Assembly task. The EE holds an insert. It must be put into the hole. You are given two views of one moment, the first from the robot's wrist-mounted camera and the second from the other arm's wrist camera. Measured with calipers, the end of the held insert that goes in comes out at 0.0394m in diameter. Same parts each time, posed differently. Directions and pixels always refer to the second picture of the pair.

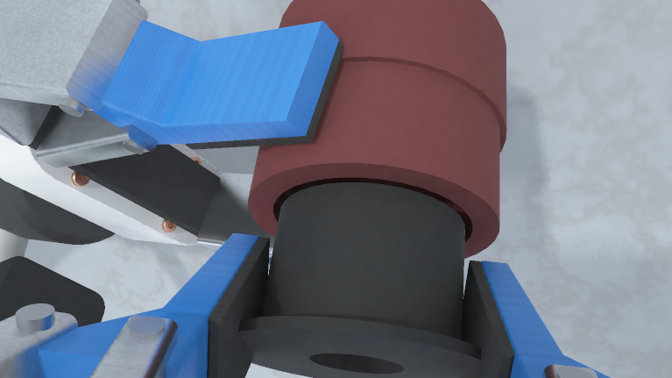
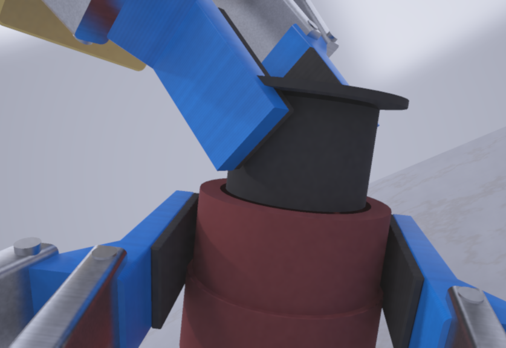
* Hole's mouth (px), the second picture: (295, 194)
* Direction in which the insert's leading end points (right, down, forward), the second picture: [-0.12, 0.98, 0.13]

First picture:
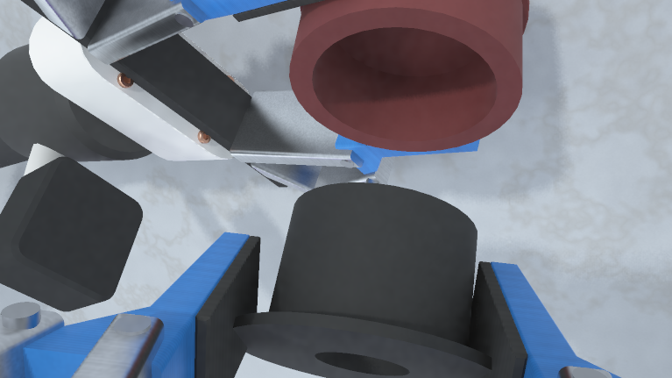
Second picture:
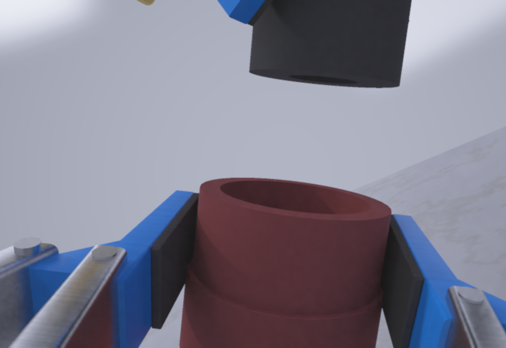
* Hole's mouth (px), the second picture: (295, 194)
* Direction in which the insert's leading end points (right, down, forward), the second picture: [-0.10, 0.98, 0.16]
